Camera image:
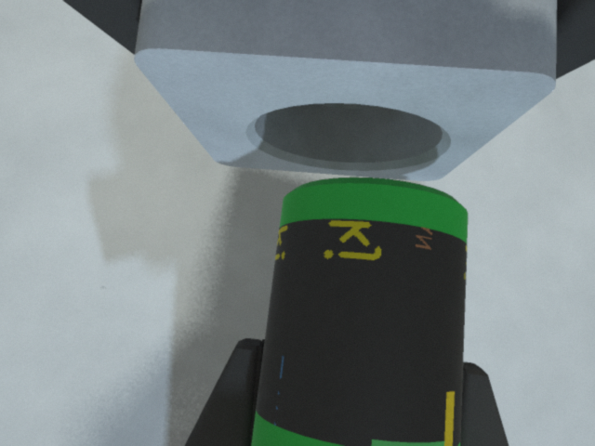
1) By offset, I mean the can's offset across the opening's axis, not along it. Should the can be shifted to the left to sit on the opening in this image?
Yes
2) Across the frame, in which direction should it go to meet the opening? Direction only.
left
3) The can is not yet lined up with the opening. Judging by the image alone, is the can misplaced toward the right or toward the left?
Toward the right
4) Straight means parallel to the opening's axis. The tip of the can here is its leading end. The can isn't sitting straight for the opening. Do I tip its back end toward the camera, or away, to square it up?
Away
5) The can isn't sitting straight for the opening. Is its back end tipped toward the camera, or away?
Toward
